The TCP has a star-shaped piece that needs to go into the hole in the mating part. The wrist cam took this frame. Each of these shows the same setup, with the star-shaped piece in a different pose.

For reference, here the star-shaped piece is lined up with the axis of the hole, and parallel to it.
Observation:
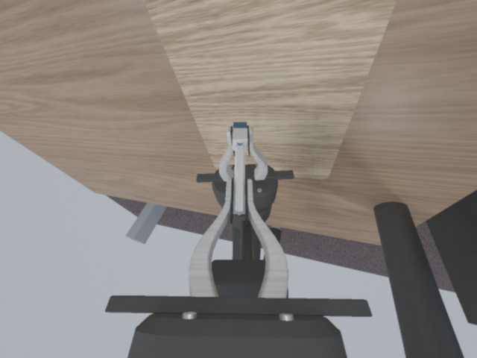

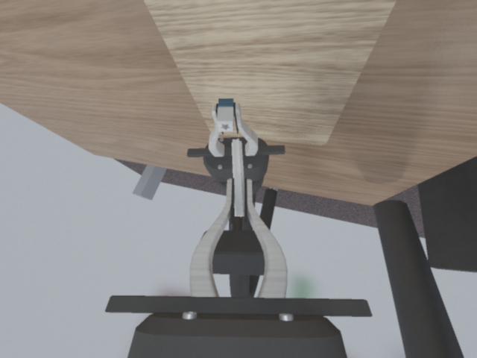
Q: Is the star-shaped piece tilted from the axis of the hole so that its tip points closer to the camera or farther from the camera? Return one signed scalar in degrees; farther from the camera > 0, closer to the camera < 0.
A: 0
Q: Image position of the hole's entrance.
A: (225, 127)

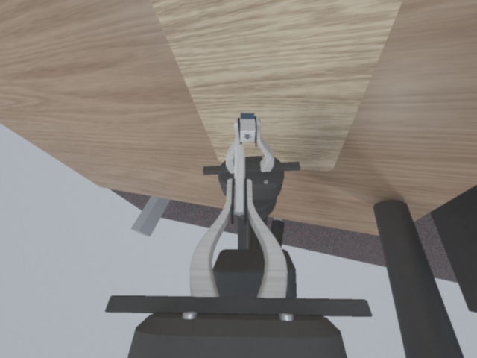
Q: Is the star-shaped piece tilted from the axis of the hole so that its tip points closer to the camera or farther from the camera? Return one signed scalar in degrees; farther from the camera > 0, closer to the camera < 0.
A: 0
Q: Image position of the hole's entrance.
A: (247, 136)

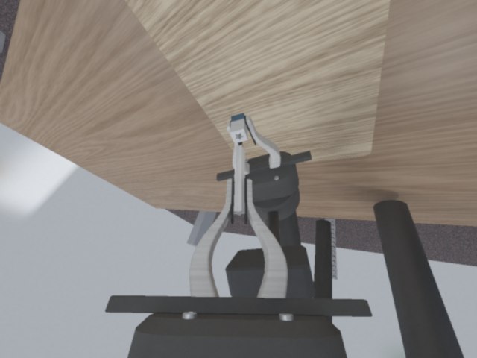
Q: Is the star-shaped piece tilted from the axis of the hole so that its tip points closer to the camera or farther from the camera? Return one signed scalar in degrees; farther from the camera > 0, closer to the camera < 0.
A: 0
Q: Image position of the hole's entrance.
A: (239, 136)

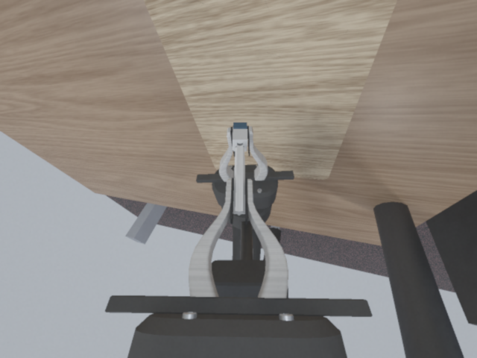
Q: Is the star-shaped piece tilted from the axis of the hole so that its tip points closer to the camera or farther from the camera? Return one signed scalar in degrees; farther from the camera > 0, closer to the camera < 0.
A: 0
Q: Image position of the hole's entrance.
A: (239, 146)

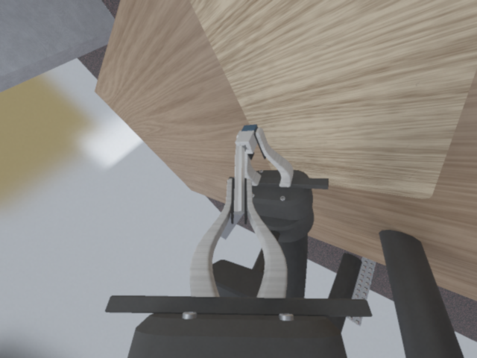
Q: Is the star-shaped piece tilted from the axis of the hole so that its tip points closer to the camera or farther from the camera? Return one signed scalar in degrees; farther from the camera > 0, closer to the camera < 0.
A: 7
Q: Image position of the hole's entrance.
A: (243, 148)

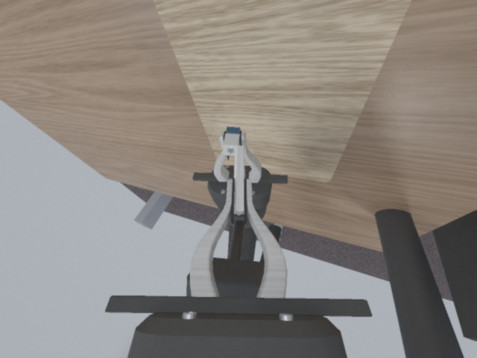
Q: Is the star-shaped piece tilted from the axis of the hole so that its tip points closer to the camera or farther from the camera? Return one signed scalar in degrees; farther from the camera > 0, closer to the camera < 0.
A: 3
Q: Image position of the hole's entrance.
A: (230, 151)

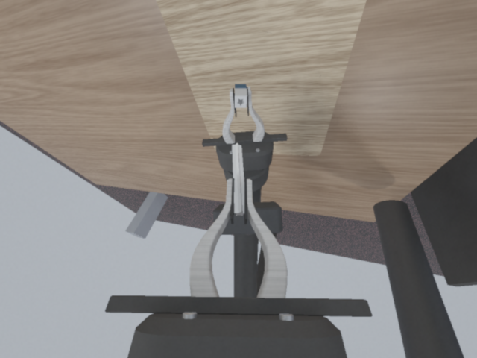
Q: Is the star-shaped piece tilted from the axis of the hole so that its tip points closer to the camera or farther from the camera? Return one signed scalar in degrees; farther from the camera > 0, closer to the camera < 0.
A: -2
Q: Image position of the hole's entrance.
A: (240, 102)
